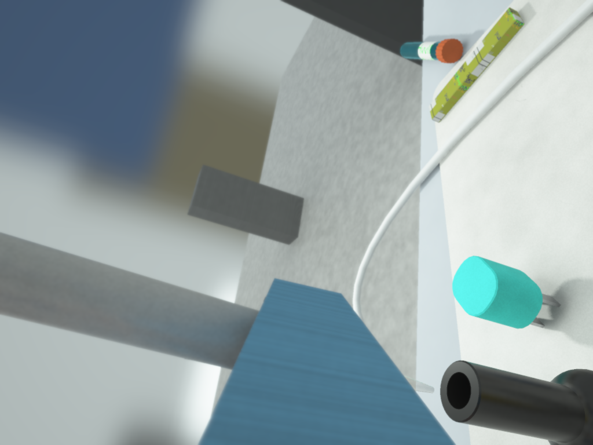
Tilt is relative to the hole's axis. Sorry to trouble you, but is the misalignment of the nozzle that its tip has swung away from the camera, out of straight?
Yes
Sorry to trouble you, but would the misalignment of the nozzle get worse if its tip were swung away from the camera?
Yes
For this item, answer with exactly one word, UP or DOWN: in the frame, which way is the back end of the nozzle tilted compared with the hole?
UP
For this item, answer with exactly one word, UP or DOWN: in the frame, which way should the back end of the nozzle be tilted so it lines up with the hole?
DOWN
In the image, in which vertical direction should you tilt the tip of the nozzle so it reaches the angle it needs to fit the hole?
Up
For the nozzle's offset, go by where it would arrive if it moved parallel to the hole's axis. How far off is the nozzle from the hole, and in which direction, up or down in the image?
1.3 mm down
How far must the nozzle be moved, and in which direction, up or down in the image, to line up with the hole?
1.3 mm up
